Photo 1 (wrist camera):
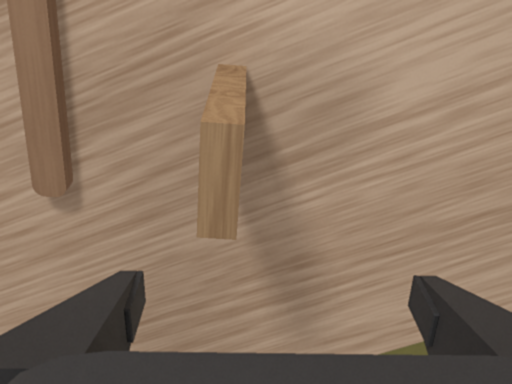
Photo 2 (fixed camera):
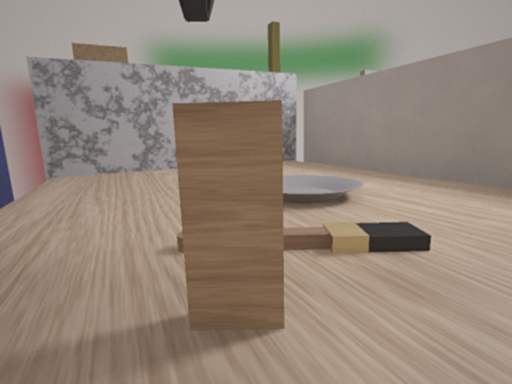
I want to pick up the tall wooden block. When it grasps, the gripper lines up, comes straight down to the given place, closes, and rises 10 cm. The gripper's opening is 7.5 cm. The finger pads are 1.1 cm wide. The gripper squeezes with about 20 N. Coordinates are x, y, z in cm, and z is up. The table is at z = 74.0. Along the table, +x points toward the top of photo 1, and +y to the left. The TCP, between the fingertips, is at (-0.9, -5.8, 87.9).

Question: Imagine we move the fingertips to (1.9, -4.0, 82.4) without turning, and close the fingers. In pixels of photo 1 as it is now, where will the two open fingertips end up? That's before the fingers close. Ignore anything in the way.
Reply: (116, 128) and (325, 133)

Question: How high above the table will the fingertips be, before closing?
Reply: 8.4 cm

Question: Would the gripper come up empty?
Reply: No

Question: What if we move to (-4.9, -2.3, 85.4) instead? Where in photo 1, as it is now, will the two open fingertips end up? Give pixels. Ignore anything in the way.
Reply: (70, 335) and (278, 338)
